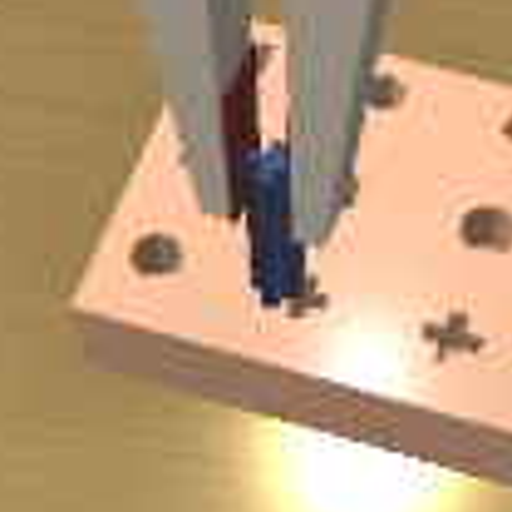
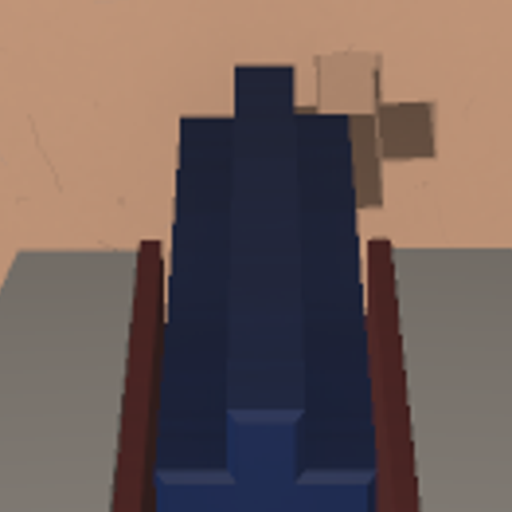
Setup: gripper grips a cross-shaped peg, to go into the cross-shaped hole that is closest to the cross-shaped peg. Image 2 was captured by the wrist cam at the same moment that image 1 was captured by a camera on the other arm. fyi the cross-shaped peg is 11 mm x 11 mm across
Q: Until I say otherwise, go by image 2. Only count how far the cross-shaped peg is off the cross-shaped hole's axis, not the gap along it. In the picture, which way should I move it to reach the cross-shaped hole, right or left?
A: right
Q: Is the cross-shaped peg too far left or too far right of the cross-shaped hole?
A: left
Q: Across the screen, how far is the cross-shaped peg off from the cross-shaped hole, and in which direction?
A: 6 mm to the left
